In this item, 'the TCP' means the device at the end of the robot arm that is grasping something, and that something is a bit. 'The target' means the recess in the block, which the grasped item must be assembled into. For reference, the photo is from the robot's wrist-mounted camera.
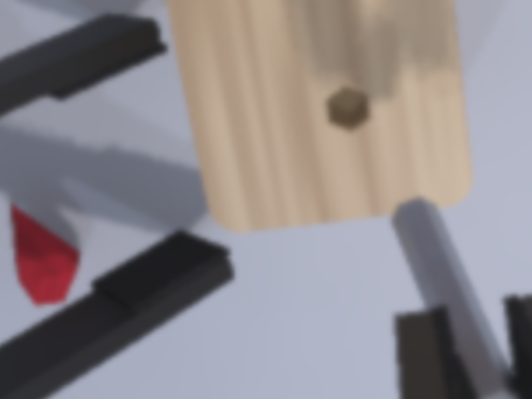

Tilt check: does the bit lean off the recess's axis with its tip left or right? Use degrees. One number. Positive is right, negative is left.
-13

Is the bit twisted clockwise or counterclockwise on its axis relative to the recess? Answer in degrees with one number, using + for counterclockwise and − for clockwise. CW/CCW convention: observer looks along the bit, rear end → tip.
-22

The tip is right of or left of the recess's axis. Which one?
Right

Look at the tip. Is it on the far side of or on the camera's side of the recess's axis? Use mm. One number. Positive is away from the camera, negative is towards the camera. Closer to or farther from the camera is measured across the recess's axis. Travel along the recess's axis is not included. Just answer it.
9

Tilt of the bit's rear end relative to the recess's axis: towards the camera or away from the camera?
Away

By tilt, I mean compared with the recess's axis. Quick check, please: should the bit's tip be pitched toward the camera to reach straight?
No
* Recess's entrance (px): (347,109)
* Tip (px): (412,210)
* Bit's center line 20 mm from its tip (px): (455,312)
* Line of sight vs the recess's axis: 23°
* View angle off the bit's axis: 54°
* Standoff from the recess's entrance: 21 mm
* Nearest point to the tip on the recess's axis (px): (349,163)
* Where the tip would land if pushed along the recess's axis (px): (403,152)
